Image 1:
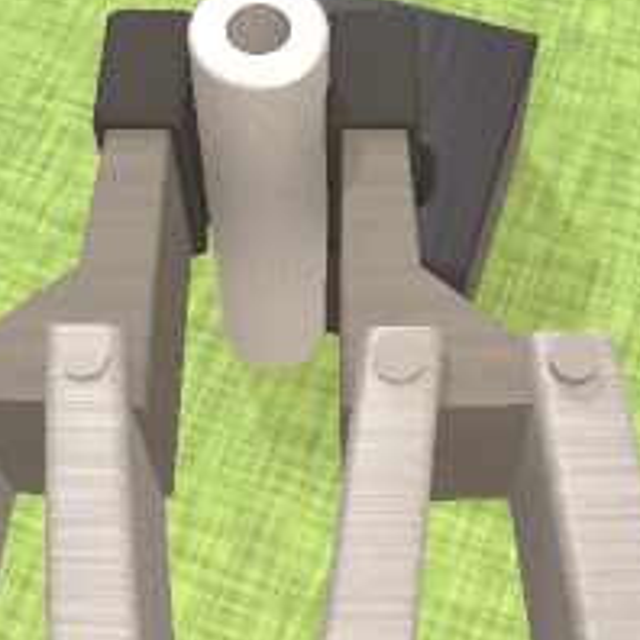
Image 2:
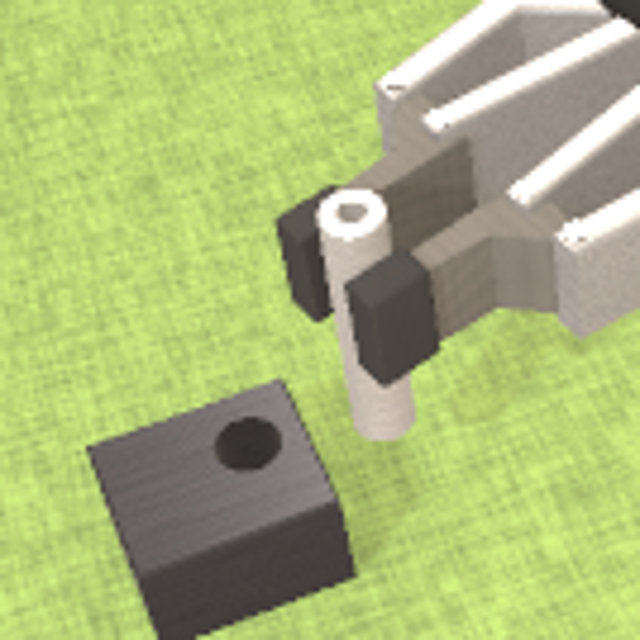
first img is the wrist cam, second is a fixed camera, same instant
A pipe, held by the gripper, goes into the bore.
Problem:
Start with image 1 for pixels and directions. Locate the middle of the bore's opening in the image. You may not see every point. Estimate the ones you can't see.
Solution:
(388, 172)

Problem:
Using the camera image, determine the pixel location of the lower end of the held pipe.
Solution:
(274, 322)

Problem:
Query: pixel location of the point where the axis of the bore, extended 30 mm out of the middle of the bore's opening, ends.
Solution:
(394, 39)

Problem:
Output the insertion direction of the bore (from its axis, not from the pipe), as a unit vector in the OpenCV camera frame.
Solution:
[-0.01, 0.58, 0.82]

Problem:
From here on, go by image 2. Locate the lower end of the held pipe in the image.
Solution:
(384, 417)

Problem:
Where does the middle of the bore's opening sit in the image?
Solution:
(248, 444)

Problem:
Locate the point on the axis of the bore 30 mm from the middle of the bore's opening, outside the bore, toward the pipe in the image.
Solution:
(225, 355)

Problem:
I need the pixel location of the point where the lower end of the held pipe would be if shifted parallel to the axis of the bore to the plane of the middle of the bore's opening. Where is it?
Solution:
(385, 423)

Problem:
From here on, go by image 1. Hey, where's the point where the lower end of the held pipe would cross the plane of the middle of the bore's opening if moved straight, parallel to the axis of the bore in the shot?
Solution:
(275, 330)

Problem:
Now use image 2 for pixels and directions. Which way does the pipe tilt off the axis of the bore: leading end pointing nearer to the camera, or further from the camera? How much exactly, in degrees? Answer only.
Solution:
2 deg nearer

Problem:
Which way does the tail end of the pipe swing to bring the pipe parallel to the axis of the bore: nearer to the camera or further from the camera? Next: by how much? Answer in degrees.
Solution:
2 deg nearer

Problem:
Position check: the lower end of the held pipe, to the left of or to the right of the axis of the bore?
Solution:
right

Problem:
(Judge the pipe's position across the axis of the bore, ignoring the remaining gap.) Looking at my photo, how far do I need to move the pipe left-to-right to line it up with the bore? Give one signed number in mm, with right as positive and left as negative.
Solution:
-29 mm

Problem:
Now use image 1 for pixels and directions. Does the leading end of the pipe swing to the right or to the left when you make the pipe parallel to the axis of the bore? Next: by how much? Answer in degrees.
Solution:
1 deg right
